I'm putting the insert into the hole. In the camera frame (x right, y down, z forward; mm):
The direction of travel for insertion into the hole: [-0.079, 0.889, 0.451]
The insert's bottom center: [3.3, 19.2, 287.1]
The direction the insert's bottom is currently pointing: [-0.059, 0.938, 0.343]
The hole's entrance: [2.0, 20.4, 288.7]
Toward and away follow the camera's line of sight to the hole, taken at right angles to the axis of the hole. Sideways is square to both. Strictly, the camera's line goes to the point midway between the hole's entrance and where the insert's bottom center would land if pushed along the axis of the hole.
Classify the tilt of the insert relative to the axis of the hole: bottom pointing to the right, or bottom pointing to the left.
Right
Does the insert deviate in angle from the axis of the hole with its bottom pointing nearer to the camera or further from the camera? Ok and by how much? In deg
Nearer, 7 deg
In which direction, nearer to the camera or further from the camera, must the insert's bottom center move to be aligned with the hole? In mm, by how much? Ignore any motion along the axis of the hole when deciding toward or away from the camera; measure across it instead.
Further, 1 mm
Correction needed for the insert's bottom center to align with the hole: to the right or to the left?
Left
